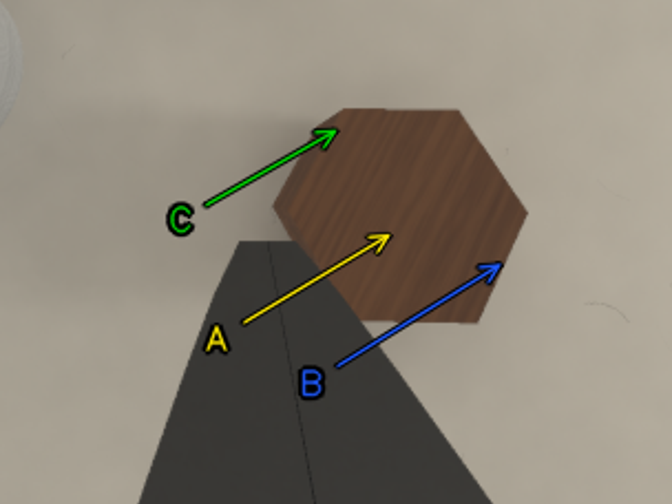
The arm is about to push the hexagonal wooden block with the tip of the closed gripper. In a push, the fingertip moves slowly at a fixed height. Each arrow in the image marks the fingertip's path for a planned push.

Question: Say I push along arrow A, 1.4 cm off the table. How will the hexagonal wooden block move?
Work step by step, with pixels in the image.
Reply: The push goes from (243, 322) to (388, 235).
In the image, it goes mostly right.
The center of mass is at (383, 209). Projected to the push's height, it's at (375, 208).
The push's line passes below the center of mass.
Pushing right, below the center of mass, turns it counterclockwise.
Answer: It slides, and turns counterclockwise by about 30° (seen from above).
